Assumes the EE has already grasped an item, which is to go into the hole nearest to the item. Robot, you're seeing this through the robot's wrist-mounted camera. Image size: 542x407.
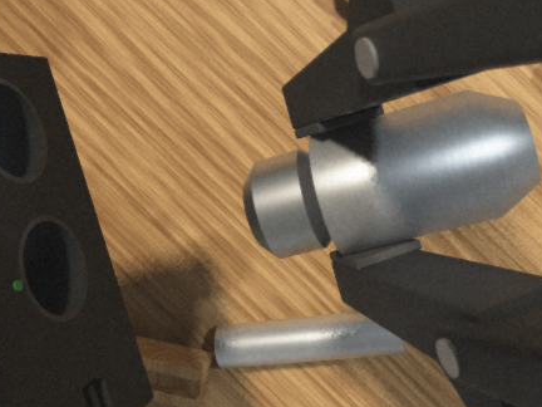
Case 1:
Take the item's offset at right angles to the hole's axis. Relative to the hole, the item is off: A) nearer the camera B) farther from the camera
B
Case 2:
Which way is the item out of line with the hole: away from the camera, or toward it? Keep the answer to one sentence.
It is out of line away from the camera.
